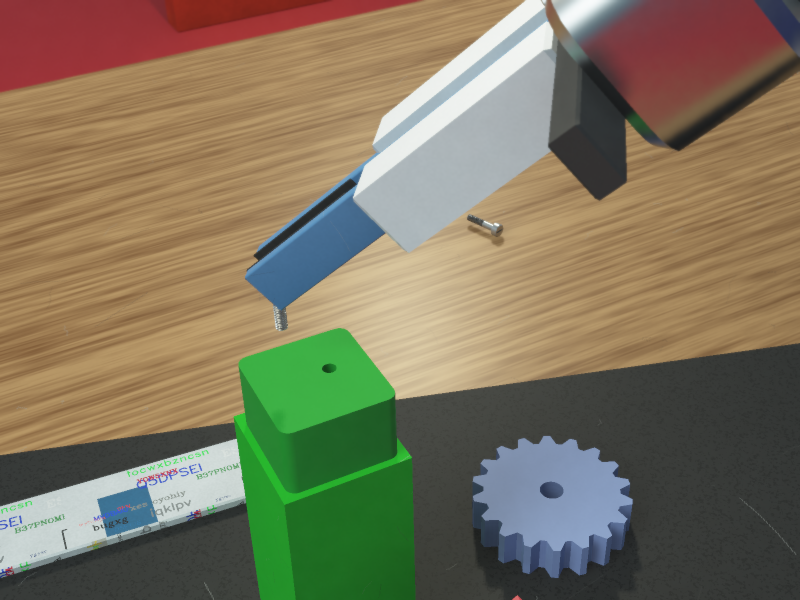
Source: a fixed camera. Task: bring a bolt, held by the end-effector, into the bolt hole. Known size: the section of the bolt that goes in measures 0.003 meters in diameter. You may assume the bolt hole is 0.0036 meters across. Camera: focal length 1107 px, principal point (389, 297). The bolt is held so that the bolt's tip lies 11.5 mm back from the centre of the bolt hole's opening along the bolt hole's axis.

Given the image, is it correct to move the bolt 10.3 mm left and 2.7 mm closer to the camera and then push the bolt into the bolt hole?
Not yet. That move goes the wrong way. Move the bolt 10.3 mm right and 2.7 mm closer to the camera. Then push it straight in.
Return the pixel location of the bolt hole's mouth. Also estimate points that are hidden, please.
(329, 368)
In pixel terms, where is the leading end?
(281, 327)
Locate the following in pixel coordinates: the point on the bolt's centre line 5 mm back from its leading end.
(279, 310)
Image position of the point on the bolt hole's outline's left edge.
(321, 369)
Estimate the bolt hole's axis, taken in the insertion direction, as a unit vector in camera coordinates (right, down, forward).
[0.03, 0.82, 0.58]
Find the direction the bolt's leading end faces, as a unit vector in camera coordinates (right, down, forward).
[0.04, 0.82, 0.57]
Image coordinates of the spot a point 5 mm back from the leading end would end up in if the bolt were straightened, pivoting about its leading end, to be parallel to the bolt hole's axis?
(280, 310)
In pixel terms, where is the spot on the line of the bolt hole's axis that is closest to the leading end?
(326, 330)
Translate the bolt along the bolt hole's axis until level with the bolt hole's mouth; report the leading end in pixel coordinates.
(286, 365)
